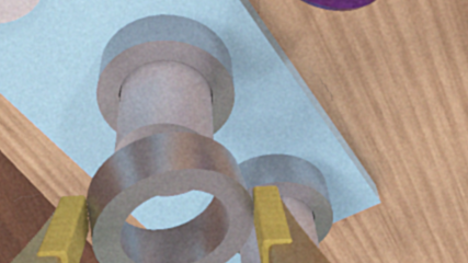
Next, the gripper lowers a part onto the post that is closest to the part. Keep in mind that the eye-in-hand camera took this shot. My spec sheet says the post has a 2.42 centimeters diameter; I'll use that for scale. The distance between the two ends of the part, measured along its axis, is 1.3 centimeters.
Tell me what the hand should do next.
Tilt the part's back end 11° left and 2° away from the camera, pivoting on its leading end. Move the part 0.004 m towards the camera. Then push it straight on.
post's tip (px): (164, 161)
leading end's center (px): (165, 192)
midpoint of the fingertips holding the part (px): (170, 208)
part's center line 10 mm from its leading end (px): (173, 222)
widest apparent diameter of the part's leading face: 156 px
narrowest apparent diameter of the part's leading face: 110 px
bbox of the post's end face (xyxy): [113, 123, 214, 196]
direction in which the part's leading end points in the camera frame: [-0.26, -0.60, 0.75]
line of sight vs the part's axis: 45°
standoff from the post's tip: 0.006 m
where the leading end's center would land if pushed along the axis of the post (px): (165, 174)
